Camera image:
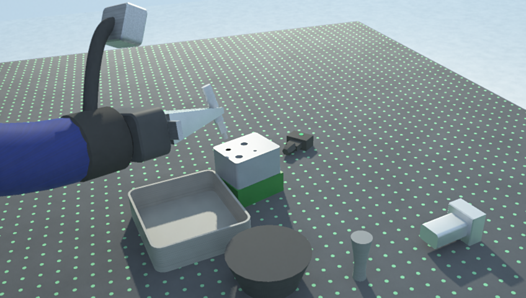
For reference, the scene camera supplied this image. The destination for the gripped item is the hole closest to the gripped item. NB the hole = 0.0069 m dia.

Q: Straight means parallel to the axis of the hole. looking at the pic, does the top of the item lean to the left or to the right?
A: left

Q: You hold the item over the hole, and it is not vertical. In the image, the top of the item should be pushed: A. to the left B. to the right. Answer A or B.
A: B

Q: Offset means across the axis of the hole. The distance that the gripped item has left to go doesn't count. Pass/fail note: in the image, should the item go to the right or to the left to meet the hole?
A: To the right

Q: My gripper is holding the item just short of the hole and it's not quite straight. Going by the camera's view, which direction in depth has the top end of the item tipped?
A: Away from the camera
